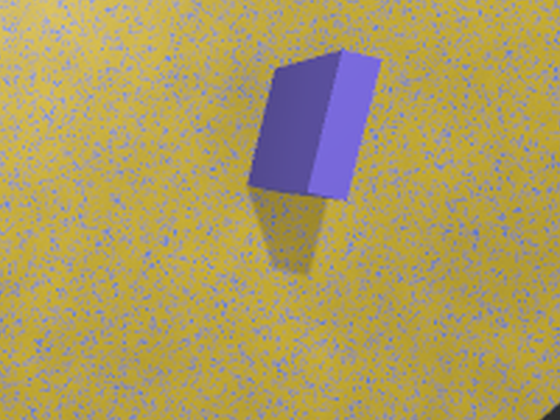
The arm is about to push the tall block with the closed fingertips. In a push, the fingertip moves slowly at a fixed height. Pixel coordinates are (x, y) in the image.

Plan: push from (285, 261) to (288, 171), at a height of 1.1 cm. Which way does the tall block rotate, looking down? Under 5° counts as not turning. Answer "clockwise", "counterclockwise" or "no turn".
no turn

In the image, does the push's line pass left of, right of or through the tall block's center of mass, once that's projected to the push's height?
Through it

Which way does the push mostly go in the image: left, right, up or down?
up
